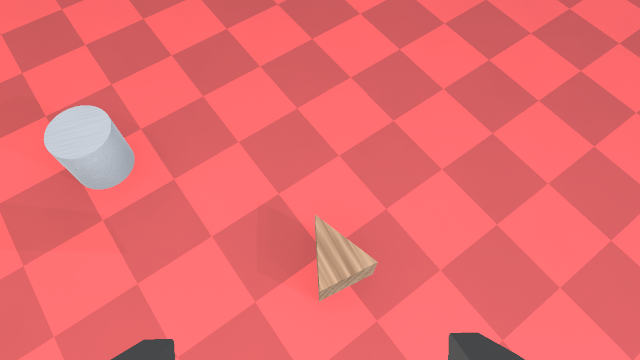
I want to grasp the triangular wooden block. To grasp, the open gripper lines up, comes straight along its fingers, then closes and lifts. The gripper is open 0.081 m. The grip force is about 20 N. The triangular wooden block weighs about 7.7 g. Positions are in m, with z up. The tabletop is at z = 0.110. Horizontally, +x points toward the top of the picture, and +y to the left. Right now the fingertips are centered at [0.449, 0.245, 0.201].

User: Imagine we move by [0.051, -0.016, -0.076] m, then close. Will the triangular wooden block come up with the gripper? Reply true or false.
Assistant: true

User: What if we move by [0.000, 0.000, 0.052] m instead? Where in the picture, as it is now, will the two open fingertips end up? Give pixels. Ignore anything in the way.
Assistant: [97, 332] and [522, 323]

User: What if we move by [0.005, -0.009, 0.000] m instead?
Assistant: [206, 342] and [474, 336]

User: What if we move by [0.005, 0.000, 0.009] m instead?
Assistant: [168, 339] and [454, 333]

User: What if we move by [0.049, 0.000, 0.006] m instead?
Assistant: [192, 202] and [433, 198]
